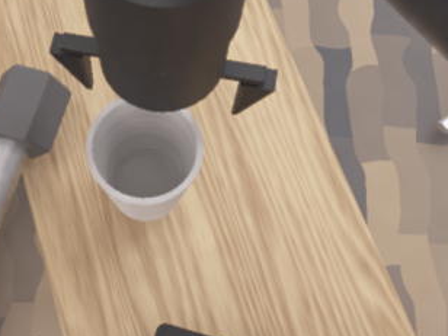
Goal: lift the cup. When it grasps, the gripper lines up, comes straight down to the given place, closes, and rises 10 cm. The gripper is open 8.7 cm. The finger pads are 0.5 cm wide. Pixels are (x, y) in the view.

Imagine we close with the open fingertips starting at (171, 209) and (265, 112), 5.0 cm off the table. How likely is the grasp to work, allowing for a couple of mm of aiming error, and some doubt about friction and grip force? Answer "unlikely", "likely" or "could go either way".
unlikely
